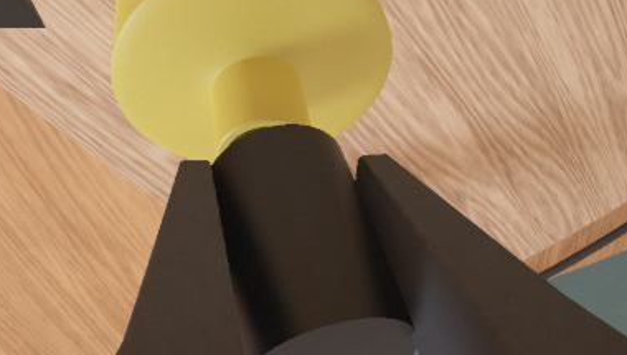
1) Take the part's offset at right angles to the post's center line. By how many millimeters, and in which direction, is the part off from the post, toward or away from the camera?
8.9 mm toward the camera
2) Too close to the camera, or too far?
Too close.
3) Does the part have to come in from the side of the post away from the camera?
No
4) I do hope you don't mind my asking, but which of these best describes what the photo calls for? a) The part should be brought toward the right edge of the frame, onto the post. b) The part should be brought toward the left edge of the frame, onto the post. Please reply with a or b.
b
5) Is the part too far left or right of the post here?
right
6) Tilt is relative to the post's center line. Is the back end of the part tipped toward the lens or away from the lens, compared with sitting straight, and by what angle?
Toward the lens, 4.7°
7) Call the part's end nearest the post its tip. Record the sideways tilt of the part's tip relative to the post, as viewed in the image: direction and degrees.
Left, 6.1°
